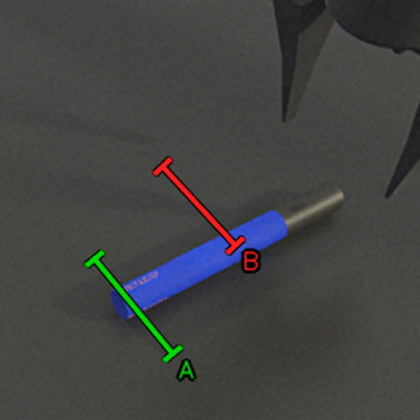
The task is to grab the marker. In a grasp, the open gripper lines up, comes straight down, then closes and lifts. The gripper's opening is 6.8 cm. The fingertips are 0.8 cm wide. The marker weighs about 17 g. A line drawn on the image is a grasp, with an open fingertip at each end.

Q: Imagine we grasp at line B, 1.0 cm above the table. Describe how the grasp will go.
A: A finger hits the marker on the way in.
